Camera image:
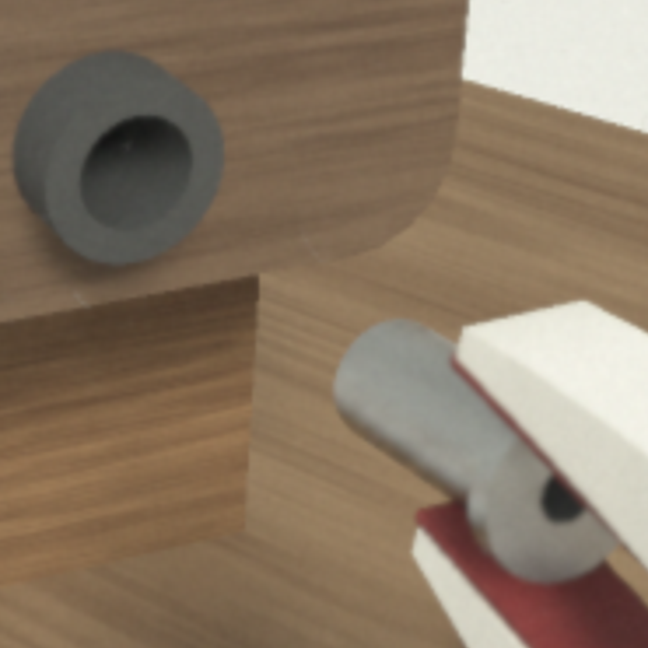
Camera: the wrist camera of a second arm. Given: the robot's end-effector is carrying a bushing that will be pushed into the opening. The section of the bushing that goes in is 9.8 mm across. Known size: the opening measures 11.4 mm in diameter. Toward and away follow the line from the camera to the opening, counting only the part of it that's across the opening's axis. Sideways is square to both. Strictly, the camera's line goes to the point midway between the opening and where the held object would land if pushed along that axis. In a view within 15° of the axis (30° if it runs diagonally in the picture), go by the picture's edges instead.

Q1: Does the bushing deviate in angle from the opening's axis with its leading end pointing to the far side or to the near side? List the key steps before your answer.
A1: If it were straight, the bushing would be seen about 43° from end-on
It's seen about 39° from end-on
Its back end leans 43 - 39 = 4° to the near side, so its leading end points to the far side
Answer: far side

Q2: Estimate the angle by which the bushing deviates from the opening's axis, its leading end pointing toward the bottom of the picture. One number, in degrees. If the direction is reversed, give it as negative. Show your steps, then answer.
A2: Leading end at (389, 379)
20 mm back along its center line: (544, 478)
If it were straight, that would be at (540, 508)
The difference has a component of 25.6 px toward the top of the picture
At about 14.55 px/mm, that's 25.6 / 14.55 = 1.8 mm
Its back end leans asin(1.8 / 20) = 5° that way, so its leading end points toward the bottom of the picture
Answer: +5

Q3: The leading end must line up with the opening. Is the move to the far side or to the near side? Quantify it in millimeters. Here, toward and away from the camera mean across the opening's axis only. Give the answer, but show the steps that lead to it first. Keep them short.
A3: Leading end at (389, 379), opening at (136, 173)
Gap along the axis ≈ 42.5 mm
Pushed straight in, it lands at (146, 172)
Its miss has a component of 6.5 px to the far side
Scale that way ≈ 8.99 px/mm
Offset = 6.5 / 8.99 = 0.7 mm
Answer: 0.7 mm to the near side

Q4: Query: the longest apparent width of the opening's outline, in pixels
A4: 125

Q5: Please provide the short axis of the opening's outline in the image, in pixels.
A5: 102

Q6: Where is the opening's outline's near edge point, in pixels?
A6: (96, 139)

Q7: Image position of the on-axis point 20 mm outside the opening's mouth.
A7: (239, 262)
